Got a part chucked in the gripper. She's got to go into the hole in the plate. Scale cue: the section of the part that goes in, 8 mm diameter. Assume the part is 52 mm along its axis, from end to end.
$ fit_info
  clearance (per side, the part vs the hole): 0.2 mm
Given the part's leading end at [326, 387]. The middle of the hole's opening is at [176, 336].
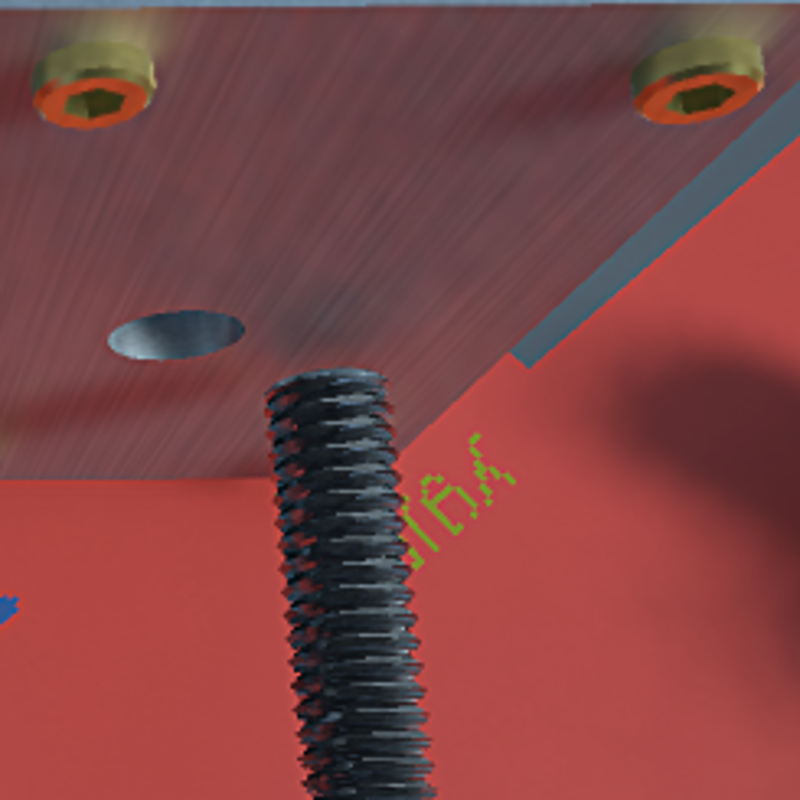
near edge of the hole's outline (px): [171, 311]
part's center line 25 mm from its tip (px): [367, 779]
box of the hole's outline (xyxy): [108, 310, 244, 359]
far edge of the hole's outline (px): [180, 358]
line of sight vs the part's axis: 71 degrees
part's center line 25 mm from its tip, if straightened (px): [367, 779]
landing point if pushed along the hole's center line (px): [322, 355]

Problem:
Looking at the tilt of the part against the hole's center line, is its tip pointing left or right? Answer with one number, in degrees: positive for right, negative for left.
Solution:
0

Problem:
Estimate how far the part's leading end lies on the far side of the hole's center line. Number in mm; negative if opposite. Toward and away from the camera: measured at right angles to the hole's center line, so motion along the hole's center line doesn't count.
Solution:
6

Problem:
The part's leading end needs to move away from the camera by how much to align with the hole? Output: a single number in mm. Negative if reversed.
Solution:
-6

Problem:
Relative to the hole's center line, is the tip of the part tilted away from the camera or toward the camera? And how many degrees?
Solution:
0 degrees
